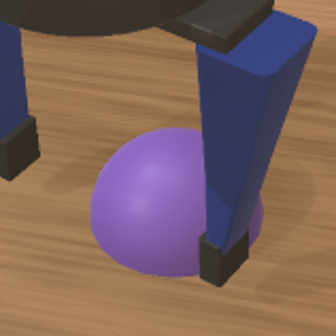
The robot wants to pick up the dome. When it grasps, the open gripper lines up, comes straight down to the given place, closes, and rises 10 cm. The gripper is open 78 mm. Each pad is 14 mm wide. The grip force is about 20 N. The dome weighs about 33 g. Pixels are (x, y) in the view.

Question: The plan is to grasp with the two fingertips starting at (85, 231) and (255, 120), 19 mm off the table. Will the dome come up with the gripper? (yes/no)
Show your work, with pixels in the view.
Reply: Way in: clear.
The fingers overlap it by 10 mm from their tips.
They meet a corner or a slope.
That's too steep for friction to hold.
Answer: no
